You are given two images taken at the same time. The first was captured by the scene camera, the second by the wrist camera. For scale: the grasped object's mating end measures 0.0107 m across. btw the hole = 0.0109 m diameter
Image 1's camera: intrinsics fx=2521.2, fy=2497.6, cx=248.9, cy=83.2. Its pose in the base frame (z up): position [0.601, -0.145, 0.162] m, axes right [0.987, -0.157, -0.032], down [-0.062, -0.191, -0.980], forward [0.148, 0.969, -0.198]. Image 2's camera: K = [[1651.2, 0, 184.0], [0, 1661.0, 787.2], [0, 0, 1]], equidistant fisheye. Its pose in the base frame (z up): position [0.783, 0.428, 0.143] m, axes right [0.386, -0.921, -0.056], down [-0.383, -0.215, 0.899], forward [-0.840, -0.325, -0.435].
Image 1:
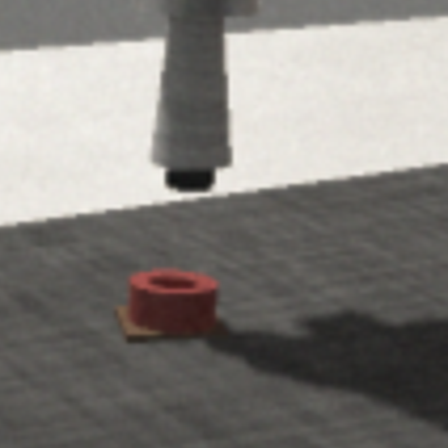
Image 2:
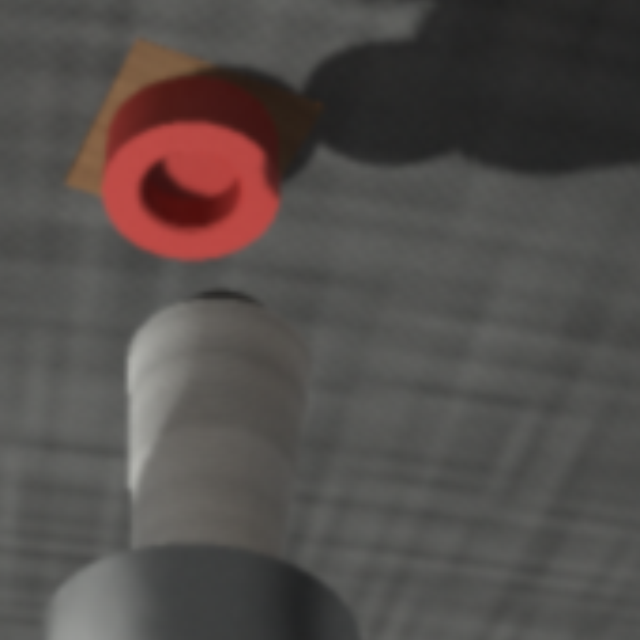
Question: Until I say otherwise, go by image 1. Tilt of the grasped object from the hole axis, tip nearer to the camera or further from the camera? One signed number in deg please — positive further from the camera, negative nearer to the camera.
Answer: -2
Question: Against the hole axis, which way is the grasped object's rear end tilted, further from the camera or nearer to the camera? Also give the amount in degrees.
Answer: Further, 2°
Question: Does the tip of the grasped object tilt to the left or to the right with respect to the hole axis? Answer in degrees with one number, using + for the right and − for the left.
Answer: 1
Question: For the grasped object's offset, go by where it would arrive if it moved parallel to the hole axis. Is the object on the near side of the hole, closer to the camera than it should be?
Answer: Yes
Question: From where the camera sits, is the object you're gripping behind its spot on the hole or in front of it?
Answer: In front
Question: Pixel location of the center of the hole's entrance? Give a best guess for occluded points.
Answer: (173, 281)
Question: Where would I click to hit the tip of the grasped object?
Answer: (189, 188)
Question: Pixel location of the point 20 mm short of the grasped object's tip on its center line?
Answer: (193, 97)
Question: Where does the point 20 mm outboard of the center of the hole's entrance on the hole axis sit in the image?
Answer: (178, 194)
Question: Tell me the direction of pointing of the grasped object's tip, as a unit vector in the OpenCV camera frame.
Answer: [-0.04, 0.99, 0.14]
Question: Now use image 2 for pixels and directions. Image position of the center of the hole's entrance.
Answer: (191, 193)
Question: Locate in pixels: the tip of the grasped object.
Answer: (223, 327)
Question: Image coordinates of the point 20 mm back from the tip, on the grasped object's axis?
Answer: (213, 475)
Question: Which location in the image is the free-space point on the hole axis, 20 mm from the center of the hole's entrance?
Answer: (187, 316)
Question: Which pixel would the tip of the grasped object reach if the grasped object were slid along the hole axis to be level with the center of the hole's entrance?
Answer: (224, 190)
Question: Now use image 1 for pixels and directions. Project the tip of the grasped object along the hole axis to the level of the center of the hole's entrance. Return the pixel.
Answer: (184, 285)
